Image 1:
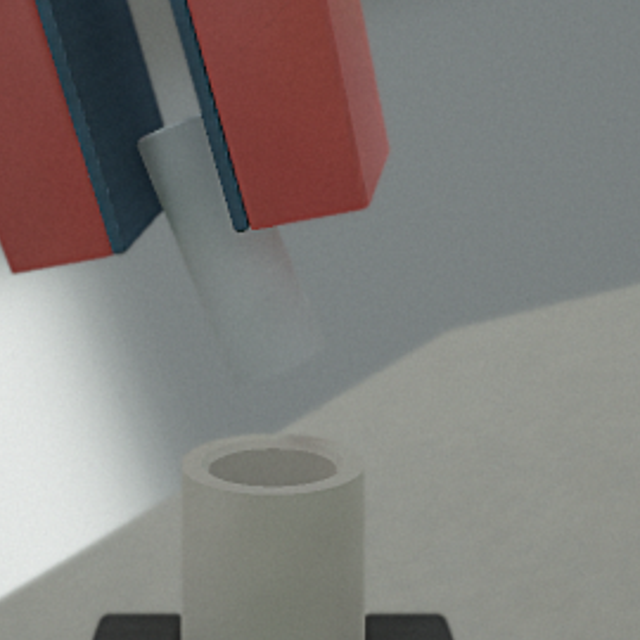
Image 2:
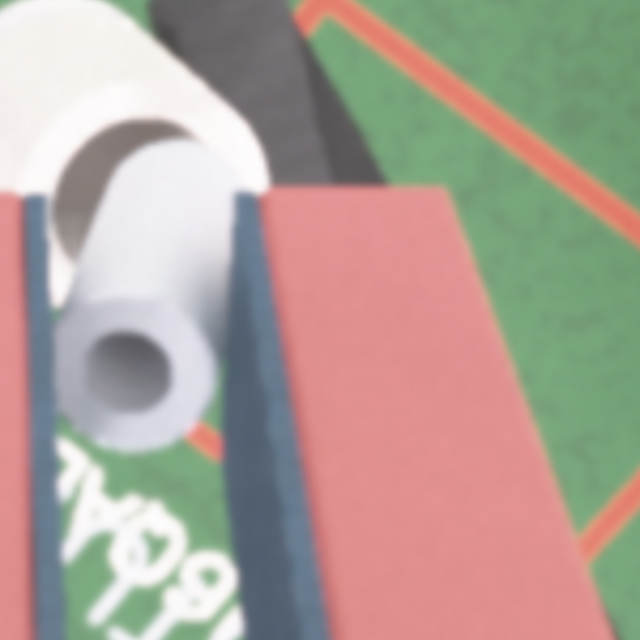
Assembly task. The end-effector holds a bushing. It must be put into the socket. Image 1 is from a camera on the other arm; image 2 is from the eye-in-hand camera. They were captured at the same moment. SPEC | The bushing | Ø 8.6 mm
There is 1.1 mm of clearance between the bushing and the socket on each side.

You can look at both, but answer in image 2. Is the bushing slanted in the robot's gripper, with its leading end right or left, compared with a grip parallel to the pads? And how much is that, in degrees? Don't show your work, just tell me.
10.5 deg right
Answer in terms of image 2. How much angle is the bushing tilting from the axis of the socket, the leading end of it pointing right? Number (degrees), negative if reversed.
22.3
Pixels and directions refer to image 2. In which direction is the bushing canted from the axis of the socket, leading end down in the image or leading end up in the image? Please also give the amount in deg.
3.1 deg up
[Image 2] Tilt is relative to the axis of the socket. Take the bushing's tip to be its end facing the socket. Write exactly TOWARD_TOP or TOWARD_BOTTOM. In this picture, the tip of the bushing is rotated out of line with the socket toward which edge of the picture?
TOWARD_TOP
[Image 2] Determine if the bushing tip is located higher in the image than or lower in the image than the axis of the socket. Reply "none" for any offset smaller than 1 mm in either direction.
Higher
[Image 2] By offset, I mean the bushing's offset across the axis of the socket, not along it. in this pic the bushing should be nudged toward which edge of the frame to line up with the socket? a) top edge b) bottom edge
b
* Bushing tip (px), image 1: (279, 363)
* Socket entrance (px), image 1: (272, 461)
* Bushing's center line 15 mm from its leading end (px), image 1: (213, 201)
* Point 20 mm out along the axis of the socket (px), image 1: (272, 224)
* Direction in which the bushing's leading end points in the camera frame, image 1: [0.38, 0.92, -0.03]
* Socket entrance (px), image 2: (142, 207)
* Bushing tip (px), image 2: (180, 213)
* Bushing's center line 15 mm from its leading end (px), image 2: (146, 315)
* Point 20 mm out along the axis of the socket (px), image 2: (242, 319)
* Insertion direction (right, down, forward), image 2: [-0.21, -0.36, 0.91]
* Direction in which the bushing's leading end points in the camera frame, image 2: [0.18, -0.41, 0.90]
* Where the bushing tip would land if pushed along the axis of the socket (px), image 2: (143, 174)
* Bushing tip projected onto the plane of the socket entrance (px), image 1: (279, 453)
